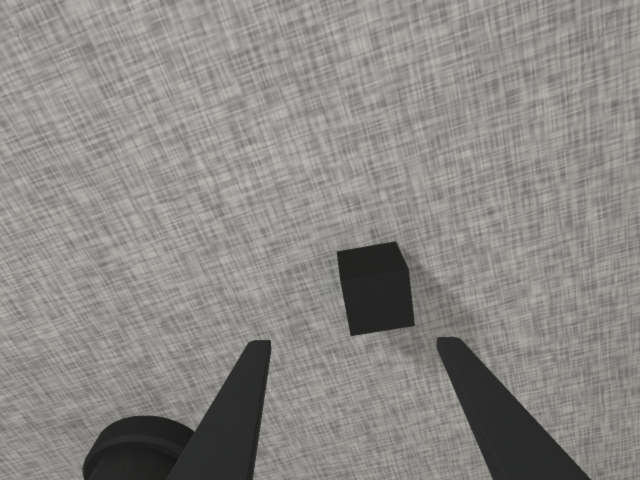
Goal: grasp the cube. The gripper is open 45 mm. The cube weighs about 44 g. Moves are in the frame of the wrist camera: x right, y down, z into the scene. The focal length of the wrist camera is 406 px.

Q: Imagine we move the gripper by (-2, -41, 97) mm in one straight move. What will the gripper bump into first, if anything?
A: Nothing
